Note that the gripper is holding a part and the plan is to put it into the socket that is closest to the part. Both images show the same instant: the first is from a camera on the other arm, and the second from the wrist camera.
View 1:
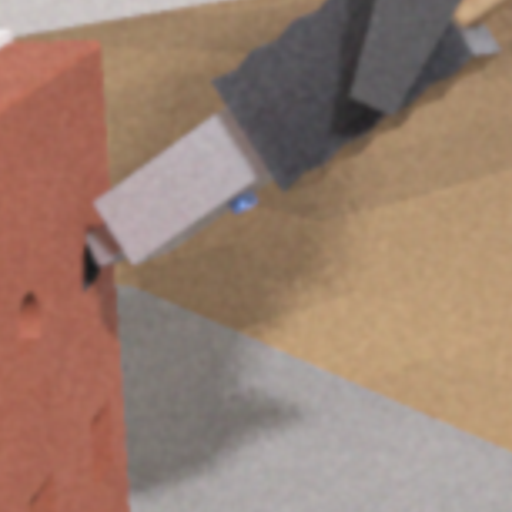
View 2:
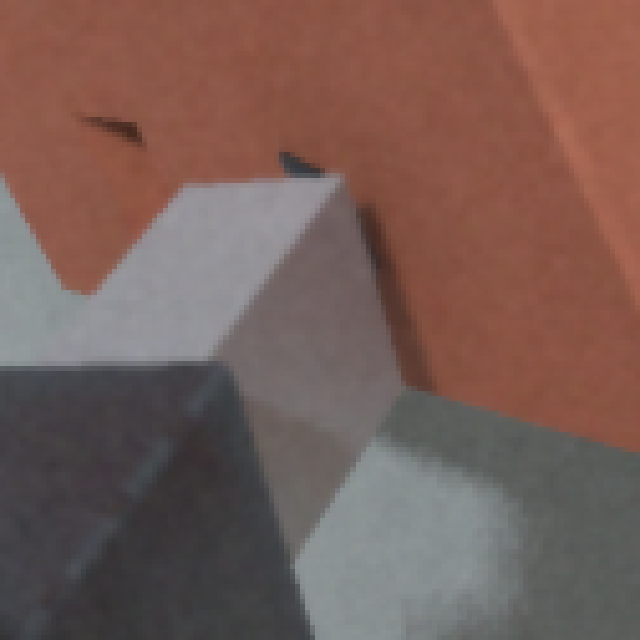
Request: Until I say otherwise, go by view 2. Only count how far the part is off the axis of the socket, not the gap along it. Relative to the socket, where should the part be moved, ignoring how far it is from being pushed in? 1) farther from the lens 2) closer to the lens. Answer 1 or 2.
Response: 1
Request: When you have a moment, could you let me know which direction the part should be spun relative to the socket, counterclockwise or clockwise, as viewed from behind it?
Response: Counterclockwise
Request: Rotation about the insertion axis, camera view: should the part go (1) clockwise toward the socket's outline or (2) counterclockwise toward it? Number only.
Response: 2
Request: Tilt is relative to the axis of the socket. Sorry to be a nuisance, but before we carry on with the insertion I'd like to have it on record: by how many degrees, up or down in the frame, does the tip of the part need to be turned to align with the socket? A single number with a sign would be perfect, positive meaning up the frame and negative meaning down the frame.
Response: -11°
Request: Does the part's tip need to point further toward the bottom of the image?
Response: Yes
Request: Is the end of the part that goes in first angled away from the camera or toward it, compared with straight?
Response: away
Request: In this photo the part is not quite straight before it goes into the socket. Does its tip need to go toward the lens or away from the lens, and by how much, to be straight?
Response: Toward the lens, 33°
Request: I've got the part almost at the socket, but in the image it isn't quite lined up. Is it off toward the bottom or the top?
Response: bottom
